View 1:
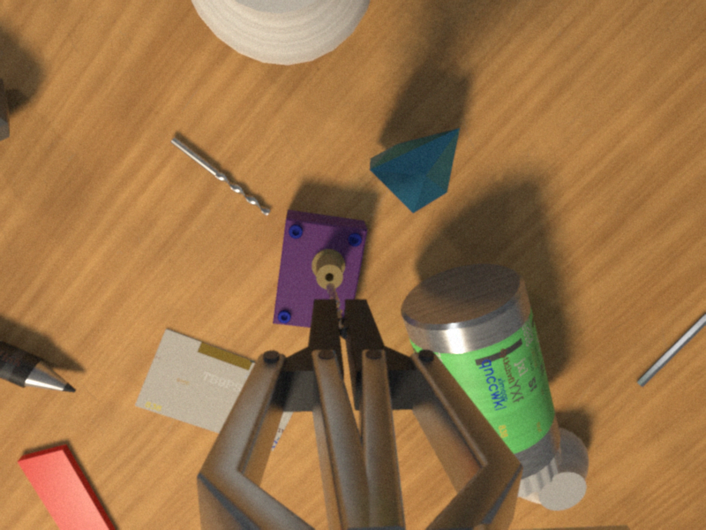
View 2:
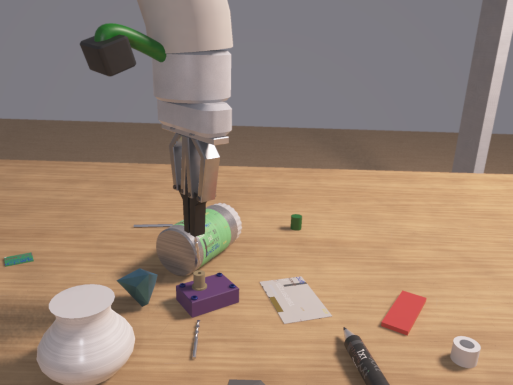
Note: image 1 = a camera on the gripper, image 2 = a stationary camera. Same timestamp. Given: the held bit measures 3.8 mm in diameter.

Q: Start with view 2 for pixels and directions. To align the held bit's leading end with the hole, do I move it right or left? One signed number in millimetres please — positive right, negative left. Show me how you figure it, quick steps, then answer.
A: Leading end at [199, 263], hole at [199, 272]
Gap along the axis ≈ 11.2 mm
Pushed straight in, it lands at [199, 272]
Its miss has a component of 0.1 px right
Scale that way ≈ 0.94 px/mm
Offset = 0.1 / 0.94 = 0.1 mm
So: -0.1
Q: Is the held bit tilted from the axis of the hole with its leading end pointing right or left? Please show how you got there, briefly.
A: Leading end at [199, 263]
30 mm back along its center line: [195, 238]
If it were straight, that would be at [198, 237]
The difference has a component of 3.5 px left
At about 0.97 px/mm, that's 3.5 / 0.97 = 3.6 mm
Its tail end leans asin(3.6 / 30) = 7° that way, so its leading end points right
So: Right
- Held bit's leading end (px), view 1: [330, 286]
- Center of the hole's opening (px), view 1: [329, 277]
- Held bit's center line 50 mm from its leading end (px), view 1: [342, 326]
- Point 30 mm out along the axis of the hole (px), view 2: [198, 247]
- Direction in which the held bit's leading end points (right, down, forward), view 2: [0.08, 0.93, 0.37]
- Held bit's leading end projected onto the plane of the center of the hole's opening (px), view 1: [329, 277]
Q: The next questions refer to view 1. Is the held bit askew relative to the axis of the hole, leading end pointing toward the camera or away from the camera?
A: Away
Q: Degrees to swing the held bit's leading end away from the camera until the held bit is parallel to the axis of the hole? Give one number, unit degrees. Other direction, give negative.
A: -6
